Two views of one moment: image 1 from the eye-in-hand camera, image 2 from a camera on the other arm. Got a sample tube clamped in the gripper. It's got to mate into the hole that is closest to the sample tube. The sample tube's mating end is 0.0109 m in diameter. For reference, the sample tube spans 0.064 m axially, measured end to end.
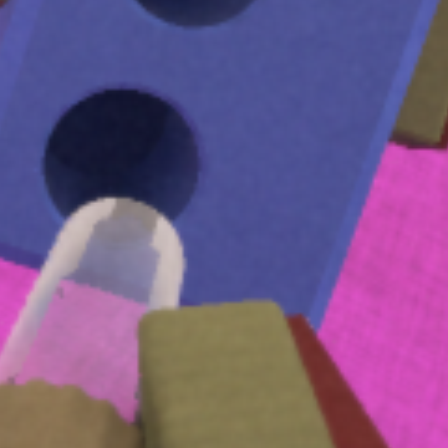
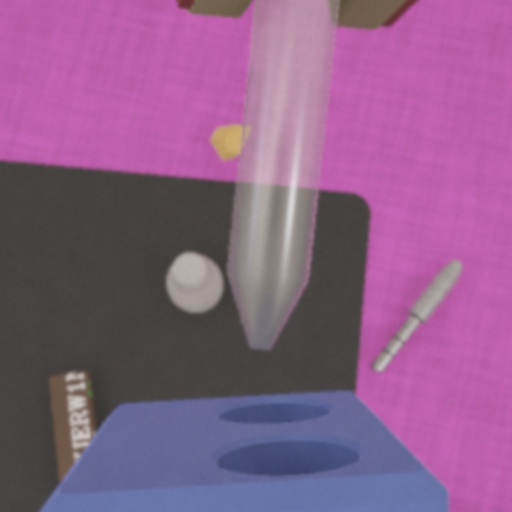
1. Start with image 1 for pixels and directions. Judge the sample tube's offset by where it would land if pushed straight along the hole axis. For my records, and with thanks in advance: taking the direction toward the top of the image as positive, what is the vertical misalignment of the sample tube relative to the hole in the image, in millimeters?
-3.9 mm
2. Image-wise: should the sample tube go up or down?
Up
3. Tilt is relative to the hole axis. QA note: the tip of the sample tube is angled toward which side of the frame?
Right
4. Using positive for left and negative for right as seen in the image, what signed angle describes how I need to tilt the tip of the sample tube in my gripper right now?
10°
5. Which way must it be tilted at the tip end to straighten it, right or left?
left
